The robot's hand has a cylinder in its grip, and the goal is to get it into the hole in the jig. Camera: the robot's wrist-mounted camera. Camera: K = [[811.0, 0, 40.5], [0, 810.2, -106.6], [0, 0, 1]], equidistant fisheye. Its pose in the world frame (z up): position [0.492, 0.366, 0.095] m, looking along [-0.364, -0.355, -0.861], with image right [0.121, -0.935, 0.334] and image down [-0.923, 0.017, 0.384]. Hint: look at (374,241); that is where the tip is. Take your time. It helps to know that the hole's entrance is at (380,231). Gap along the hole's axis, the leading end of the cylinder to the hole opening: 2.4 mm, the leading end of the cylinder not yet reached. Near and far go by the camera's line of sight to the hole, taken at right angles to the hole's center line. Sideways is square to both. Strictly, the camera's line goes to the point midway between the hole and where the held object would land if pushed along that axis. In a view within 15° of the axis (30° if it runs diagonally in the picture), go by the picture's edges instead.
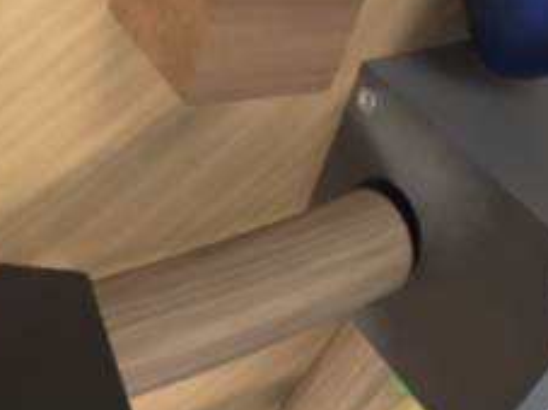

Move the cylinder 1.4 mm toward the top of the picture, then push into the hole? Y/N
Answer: No. Tilt the cylinder's tail end 4 degrees toward the top of the picture and 4 degrees toward the viewer, pivoting on its tip. Then make that move, and push it straight in.

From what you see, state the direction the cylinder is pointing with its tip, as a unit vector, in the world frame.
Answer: [0.10, -1.00, -0.01]

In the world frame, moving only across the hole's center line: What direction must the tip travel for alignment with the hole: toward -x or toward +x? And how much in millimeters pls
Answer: 0.8 mm +x

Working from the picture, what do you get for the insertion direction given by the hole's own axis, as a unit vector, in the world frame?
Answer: [0.00, -1.00, 0.00]
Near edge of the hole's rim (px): (417,217)
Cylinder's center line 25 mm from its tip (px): (271,283)
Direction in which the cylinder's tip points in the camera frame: [0.94, -0.11, 0.33]
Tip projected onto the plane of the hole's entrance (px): (382,237)
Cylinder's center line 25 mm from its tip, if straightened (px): (273,274)
